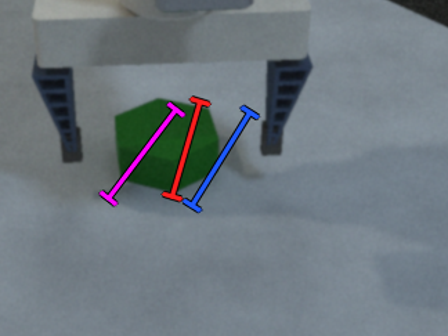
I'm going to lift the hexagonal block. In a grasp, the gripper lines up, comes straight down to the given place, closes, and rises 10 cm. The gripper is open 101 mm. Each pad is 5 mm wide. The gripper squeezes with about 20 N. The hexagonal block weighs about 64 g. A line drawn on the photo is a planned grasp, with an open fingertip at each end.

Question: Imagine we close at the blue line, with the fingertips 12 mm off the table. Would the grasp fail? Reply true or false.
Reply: true
